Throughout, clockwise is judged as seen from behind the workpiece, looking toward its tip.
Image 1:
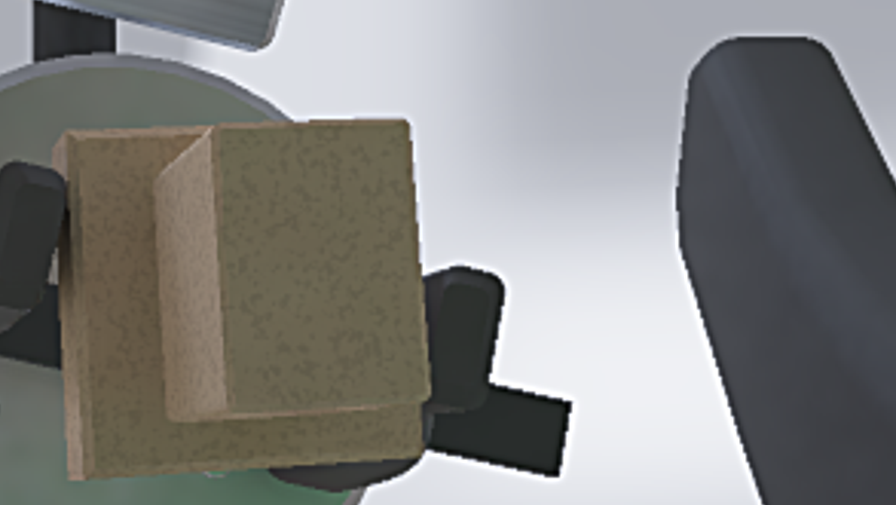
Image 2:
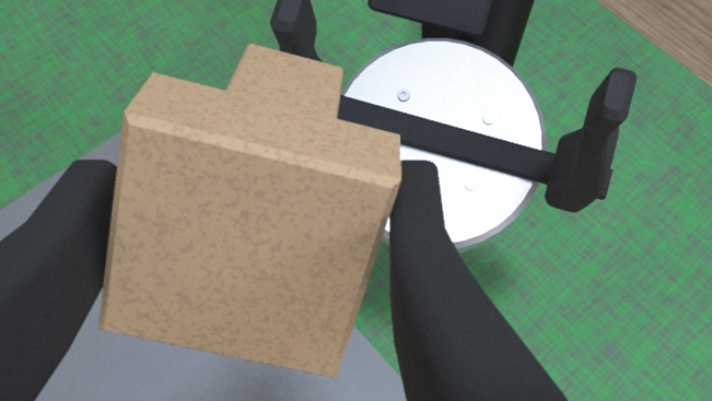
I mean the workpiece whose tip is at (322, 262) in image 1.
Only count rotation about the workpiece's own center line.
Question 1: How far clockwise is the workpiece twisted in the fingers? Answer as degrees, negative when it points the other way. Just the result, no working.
16
